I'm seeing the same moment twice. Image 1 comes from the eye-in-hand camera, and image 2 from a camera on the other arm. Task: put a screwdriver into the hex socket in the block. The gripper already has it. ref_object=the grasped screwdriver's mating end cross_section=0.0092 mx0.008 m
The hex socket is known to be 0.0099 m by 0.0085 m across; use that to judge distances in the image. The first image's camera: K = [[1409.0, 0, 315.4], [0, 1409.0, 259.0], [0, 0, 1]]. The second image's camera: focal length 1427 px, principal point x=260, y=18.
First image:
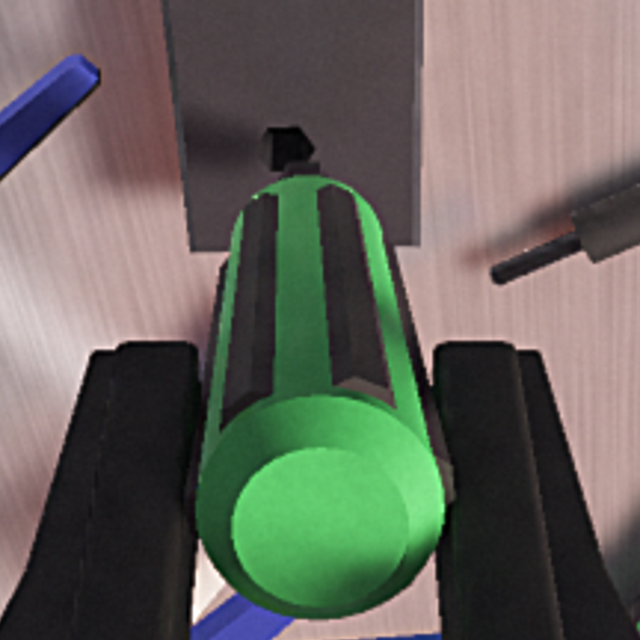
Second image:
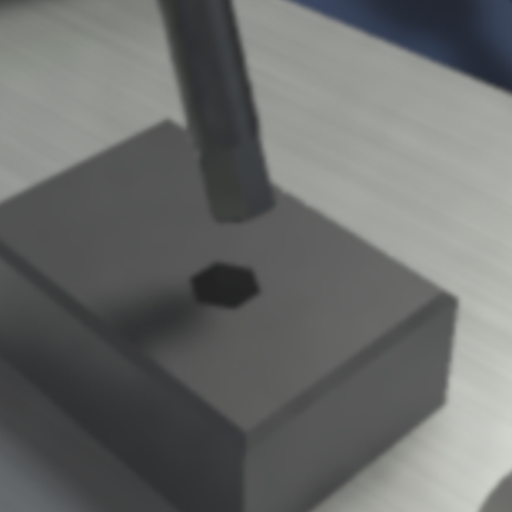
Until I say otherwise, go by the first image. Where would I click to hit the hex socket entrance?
x=284, y=149
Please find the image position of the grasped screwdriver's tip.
x=304, y=185
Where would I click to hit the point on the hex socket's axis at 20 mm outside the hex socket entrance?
x=282, y=226
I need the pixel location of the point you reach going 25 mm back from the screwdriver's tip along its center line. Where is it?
x=306, y=230
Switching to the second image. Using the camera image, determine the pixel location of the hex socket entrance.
x=225, y=285
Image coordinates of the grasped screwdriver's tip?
x=243, y=211
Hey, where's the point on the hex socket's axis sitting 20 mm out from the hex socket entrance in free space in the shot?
x=227, y=158
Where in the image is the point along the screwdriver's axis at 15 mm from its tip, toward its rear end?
x=217, y=100
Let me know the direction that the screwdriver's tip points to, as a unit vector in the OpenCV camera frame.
[0.21, 0.95, 0.22]
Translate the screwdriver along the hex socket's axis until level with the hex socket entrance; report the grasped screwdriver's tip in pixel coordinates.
x=241, y=274
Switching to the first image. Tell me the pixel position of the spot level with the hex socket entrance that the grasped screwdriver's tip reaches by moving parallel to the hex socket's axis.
x=304, y=148
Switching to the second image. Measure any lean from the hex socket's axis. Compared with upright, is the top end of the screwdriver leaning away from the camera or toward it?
away
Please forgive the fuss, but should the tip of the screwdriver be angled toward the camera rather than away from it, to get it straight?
No
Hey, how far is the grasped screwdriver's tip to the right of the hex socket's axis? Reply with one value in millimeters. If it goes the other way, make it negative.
+2.1
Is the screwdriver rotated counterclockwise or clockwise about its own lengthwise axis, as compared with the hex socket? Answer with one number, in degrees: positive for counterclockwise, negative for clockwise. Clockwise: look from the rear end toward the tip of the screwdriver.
-2.0
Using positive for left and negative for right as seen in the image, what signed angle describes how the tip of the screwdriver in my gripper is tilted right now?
-13.6°
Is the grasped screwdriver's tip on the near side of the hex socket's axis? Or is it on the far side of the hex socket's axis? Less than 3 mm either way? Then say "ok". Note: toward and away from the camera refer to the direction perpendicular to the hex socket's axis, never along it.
ok
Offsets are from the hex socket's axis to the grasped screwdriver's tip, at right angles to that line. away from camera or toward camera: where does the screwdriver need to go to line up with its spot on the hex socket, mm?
toward camera, 2.3 mm
